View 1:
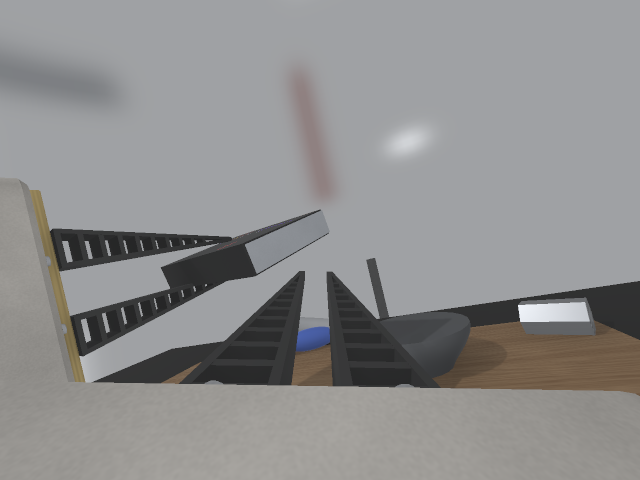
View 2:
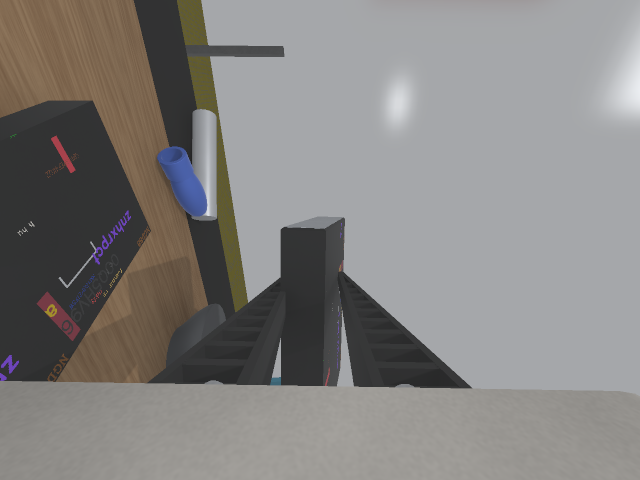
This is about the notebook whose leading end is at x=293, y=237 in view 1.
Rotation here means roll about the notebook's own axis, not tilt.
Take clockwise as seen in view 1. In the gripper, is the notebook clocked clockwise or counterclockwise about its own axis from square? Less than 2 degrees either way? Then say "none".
Counterclockwise
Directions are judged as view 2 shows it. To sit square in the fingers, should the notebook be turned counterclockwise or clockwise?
Counterclockwise
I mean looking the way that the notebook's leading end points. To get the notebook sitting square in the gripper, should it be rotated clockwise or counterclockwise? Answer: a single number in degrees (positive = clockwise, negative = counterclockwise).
-11
